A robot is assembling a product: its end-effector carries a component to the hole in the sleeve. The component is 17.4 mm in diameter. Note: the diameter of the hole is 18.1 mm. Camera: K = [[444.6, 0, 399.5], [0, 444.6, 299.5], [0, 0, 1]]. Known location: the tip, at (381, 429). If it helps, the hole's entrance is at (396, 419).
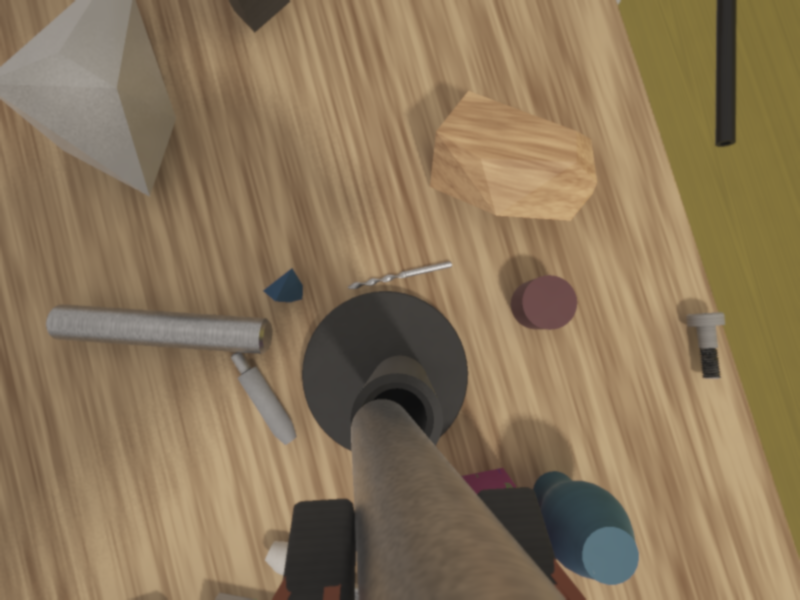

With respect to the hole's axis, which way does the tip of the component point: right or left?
left
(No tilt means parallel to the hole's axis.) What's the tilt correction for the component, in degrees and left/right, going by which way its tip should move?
7° right
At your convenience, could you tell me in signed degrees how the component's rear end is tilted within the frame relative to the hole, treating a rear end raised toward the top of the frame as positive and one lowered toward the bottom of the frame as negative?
+2°
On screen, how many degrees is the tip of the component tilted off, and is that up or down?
2°, down
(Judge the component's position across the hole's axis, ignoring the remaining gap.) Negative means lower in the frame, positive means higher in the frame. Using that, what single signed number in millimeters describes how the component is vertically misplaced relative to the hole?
-2 mm
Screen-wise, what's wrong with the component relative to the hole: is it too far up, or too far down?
It's too far down on the screen.
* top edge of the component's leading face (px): (381, 404)
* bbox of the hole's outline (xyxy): [366, 389, 427, 450]
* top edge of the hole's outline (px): (396, 389)
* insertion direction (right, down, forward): [0.01, 0.06, 1.00]
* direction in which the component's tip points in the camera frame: [-0.12, 0.09, 0.99]
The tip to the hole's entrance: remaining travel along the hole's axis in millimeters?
Unclear from nearly end-on: roughly 2 to 16 mm. A side view would help.
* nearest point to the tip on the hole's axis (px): (396, 422)
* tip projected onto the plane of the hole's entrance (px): (381, 426)
